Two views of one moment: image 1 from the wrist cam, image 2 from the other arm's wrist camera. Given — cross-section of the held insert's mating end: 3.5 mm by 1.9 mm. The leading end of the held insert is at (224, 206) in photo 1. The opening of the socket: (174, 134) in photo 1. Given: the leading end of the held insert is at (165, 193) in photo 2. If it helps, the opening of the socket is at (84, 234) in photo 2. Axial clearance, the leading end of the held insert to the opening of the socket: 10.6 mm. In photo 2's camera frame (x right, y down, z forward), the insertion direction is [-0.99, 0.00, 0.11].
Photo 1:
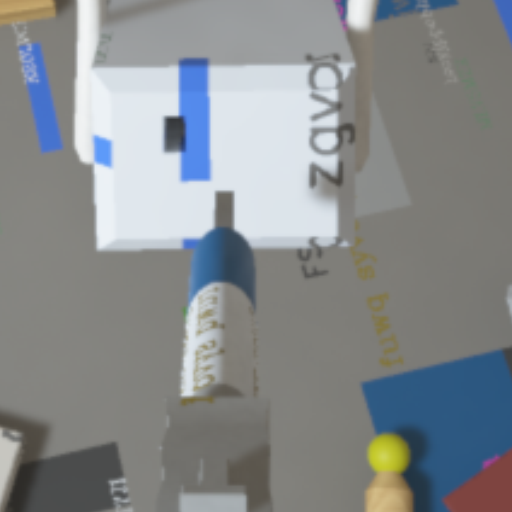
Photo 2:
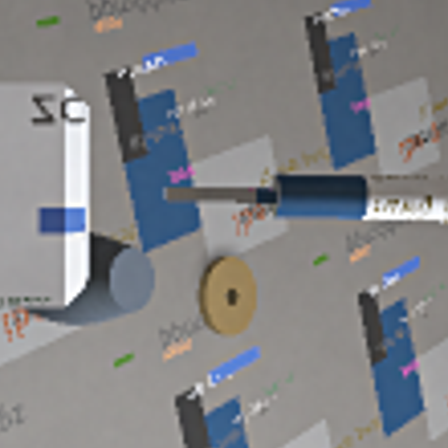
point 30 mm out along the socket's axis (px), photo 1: (164, 251)
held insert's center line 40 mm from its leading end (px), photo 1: (218, 425)
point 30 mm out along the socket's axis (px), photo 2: (321, 235)
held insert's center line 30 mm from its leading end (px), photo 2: (400, 198)
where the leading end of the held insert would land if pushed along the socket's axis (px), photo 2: (85, 193)
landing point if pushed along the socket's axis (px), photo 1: (224, 168)
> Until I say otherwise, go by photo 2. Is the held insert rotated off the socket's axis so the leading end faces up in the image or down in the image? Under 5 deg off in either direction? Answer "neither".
neither
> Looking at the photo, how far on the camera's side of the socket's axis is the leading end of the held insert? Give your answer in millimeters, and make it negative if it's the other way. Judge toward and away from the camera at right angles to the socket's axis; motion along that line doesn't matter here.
-3.6
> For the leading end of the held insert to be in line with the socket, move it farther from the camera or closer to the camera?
closer
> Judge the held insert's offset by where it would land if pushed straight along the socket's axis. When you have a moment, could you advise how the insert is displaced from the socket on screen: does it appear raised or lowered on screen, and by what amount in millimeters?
Raised, 5.3 mm
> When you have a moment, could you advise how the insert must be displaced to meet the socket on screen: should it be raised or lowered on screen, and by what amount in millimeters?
Lowered, 5.3 mm
